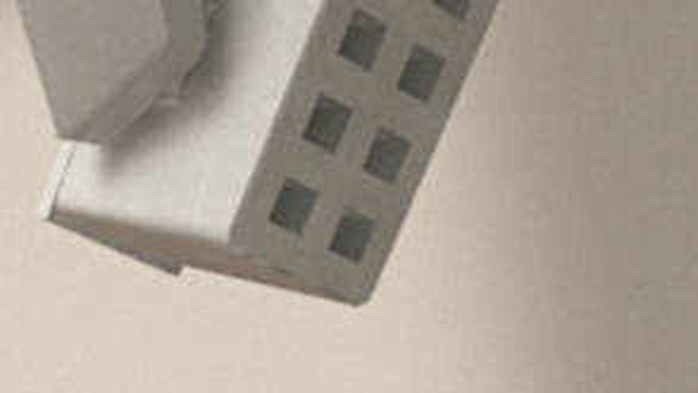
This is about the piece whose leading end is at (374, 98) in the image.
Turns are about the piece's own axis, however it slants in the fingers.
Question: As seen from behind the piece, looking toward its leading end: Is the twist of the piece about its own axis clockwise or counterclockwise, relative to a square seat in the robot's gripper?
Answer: counterclockwise

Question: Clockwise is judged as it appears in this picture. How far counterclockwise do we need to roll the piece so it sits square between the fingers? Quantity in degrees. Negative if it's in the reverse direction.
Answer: 14

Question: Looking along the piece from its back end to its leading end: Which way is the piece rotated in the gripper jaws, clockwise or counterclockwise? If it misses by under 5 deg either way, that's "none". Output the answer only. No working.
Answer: counterclockwise

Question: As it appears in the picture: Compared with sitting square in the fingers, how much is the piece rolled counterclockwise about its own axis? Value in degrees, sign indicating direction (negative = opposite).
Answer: -14
